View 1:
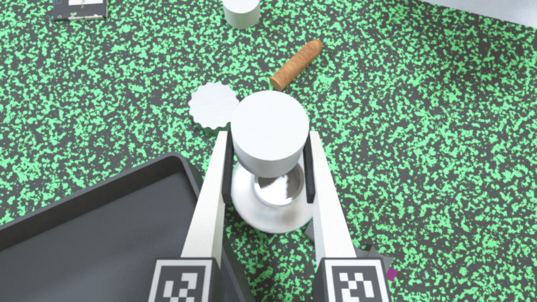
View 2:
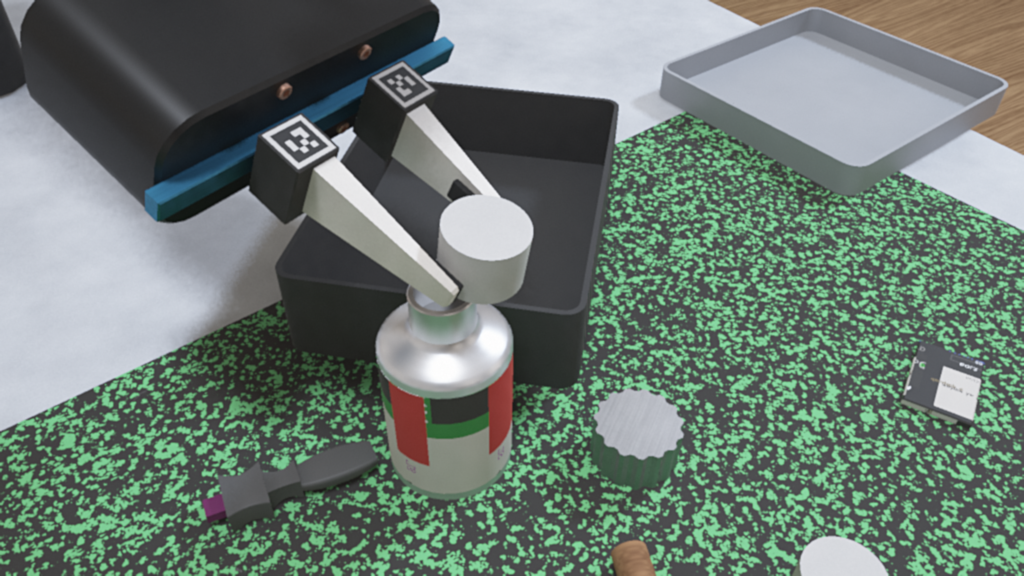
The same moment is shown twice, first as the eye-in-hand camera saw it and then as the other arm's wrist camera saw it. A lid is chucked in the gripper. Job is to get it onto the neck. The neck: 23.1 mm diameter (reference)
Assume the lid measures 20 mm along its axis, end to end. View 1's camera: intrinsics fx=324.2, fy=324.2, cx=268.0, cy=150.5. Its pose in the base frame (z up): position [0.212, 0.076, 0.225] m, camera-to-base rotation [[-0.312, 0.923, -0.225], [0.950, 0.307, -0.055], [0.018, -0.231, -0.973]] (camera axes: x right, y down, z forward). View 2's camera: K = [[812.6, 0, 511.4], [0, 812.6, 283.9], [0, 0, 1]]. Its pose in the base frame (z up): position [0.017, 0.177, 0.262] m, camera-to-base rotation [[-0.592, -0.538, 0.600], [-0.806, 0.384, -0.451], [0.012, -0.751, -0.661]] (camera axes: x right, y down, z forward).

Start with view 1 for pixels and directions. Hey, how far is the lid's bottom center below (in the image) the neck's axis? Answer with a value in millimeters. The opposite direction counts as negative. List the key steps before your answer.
Bottom at [268, 145], neck at [279, 178]
Gap along the axis ≈ 11.2 mm
Pushed straight on, it lands at [267, 152]
Its miss has a component of 26.8 px up in the image
Scale that way ≈ 2.21 px/mm
Offset = 26.8 / 2.21 = 12.1 mm
So: -12.1
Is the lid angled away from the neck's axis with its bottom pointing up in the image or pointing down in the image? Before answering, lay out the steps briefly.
Bottom at [268, 145]
10 mm back along its center line: [269, 135]
If it were straight, that would be at [268, 139]
The difference has a component of 4.1 px up in the image
At about 2.5 px/mm, that's 4.1 / 2.5 = 1.6 mm
Its tail end leans asin(1.6 / 10) = 9° that way, so its bottom points down in the image
So: down
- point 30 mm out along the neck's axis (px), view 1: [283, 166]
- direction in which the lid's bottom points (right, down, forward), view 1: [-0.04, 0.39, 0.92]
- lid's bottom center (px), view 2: [480, 271]
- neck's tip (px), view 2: [441, 291]
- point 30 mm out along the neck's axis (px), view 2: [437, 217]
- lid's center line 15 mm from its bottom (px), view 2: [485, 237]
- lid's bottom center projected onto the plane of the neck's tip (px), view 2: [480, 297]
